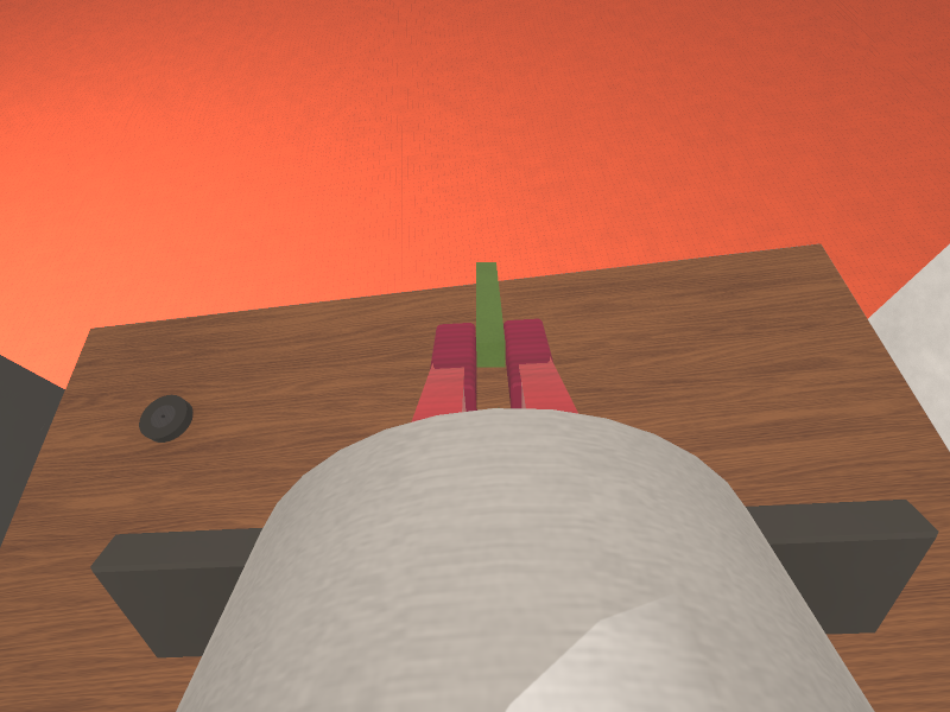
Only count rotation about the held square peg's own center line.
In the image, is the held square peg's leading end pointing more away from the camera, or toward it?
away
